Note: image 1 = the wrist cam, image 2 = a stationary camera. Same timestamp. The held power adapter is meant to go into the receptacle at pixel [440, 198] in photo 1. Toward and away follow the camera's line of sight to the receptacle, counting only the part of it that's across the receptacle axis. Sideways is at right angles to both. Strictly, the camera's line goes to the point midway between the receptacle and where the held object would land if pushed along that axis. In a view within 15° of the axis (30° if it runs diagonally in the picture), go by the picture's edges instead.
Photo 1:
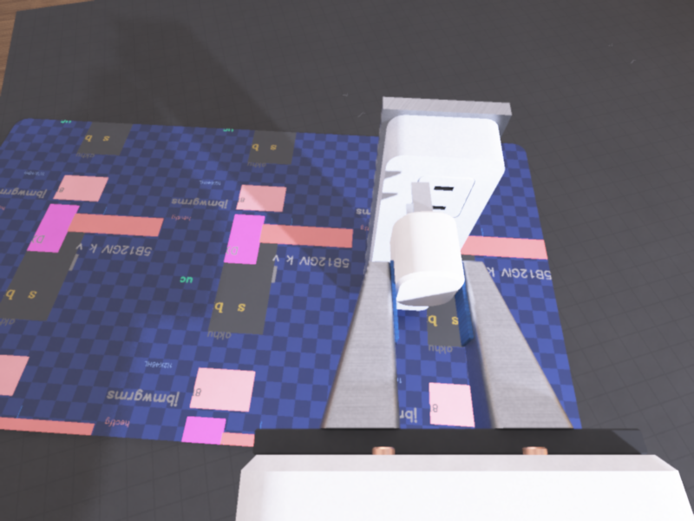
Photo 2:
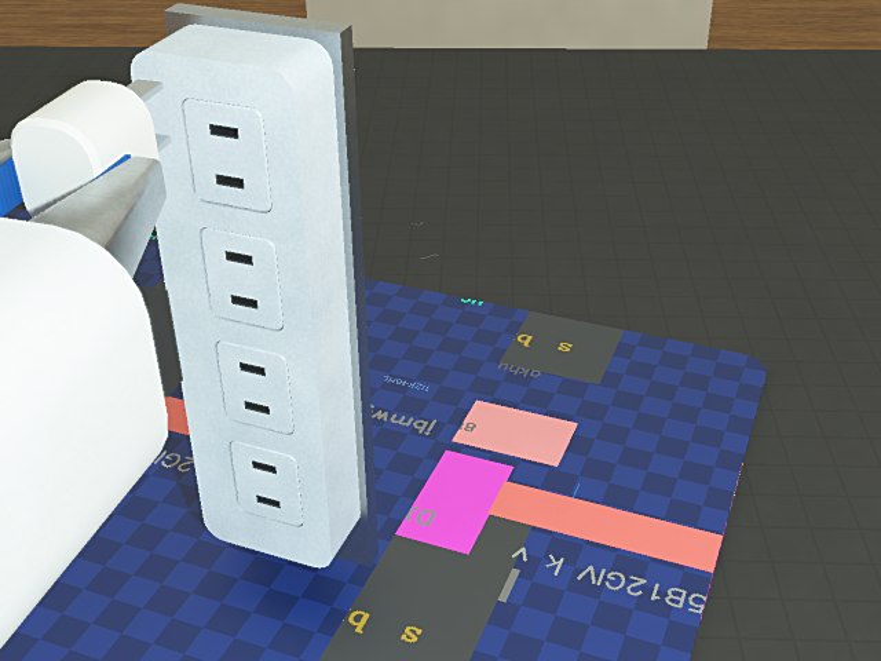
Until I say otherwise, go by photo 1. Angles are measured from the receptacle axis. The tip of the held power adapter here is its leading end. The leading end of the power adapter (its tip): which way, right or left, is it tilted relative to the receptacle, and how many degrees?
Left, 3°

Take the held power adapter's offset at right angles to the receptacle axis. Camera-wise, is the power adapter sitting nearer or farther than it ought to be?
nearer

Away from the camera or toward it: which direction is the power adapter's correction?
Away from the camera.

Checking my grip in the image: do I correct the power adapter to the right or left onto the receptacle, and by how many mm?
Right, 8.5 mm

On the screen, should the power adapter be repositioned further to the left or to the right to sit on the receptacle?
It should be repositioned further to the right.

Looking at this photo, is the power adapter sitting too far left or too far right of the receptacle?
It's sitting too far left.
